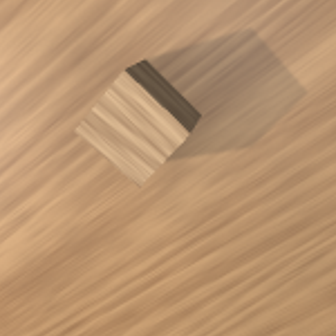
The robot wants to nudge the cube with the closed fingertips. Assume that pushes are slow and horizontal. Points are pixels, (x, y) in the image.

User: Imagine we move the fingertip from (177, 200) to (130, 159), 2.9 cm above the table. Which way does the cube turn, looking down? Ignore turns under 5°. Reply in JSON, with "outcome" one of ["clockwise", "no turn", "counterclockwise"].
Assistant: {"outcome": "clockwise"}
